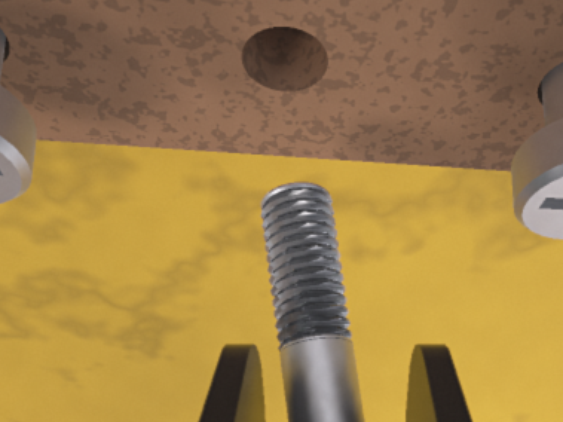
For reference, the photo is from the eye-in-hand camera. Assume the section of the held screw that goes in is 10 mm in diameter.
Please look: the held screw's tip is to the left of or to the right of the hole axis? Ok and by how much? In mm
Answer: right, 2 mm
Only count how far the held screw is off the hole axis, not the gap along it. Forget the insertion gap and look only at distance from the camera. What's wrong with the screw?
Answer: Too far from the camera.
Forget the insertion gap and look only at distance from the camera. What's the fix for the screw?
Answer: Move it toward the camera.
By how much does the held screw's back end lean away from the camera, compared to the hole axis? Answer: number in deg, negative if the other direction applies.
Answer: +2
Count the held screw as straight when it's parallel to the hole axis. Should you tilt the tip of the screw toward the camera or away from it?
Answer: away
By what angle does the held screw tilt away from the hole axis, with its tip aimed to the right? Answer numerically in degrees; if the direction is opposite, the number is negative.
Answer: -8
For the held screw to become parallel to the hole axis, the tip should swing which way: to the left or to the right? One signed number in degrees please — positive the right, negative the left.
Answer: +8
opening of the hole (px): (285, 61)
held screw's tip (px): (295, 200)
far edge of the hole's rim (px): (284, 91)
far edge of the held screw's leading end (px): (294, 217)
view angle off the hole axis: 49°
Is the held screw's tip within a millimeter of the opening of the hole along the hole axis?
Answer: no
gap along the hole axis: 13 mm
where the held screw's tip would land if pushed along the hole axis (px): (296, 115)
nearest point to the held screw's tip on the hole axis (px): (283, 153)
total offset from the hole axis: 10 mm
